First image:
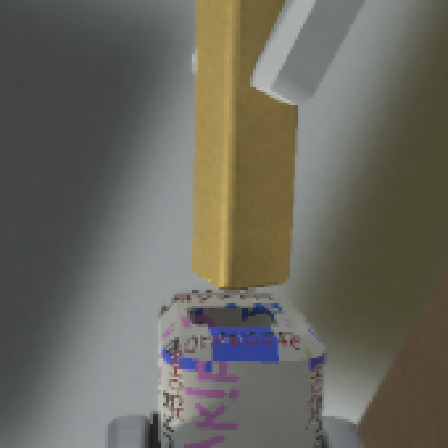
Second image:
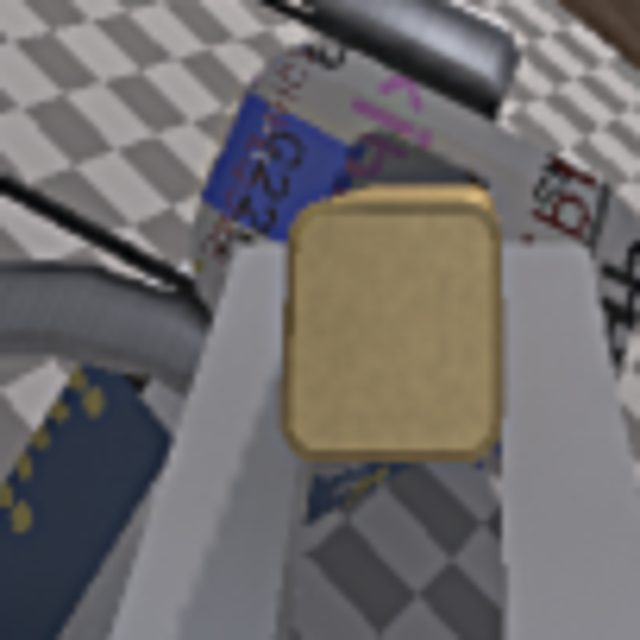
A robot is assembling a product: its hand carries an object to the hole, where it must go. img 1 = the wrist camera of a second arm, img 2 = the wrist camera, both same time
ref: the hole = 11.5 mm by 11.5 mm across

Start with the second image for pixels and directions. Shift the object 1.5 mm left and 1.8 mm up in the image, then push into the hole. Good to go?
Not yet. Tilt the object's rear end 6° right and 4° down in the image, pivoting on its tip. Twist it 24° clockwise, as seen from its rear end. Then make that move, and guide it straight in.
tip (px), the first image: (240, 277)
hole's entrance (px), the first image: (232, 315)
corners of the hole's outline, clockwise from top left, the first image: (188, 305), (270, 306), (281, 325), (192, 325)
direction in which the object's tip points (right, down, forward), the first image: [0.01, 0.93, 0.37]
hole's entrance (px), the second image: (399, 233)
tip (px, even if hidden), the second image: (424, 268)
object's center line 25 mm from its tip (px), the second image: (414, 288)
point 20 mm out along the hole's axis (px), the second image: (420, 264)
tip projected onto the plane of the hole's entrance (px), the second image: (419, 261)
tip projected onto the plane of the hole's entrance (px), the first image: (238, 311)
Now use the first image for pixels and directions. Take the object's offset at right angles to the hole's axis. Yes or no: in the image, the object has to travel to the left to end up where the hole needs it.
Yes
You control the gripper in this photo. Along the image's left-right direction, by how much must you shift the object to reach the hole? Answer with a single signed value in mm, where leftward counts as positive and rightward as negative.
+0.8 mm
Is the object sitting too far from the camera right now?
Yes
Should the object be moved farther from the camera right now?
No
